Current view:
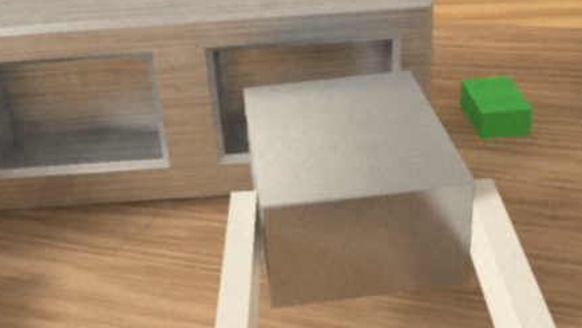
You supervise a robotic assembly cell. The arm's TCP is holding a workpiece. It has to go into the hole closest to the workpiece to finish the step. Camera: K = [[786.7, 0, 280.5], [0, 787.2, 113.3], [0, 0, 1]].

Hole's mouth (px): [305, 102]
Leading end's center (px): [328, 123]
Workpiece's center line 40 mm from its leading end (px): [364, 231]
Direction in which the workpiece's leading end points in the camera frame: [-0.11, -0.47, 0.88]
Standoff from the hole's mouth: 12.7 mm
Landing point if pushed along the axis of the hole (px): [325, 98]

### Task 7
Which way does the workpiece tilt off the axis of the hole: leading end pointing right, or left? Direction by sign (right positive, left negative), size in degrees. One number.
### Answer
-5

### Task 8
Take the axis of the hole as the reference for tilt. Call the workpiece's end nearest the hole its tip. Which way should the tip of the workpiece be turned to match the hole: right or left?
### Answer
Right

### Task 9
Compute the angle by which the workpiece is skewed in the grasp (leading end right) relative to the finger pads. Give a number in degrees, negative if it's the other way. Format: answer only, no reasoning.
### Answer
-7

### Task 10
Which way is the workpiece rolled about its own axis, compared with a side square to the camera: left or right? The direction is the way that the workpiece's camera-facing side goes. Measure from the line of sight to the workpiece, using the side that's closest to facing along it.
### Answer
Right

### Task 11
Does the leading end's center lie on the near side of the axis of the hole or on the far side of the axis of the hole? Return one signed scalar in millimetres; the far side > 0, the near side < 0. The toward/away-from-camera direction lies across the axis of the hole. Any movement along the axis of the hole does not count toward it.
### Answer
-0.4

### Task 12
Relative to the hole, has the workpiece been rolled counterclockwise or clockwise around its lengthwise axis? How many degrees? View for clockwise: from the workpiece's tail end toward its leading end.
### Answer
0°
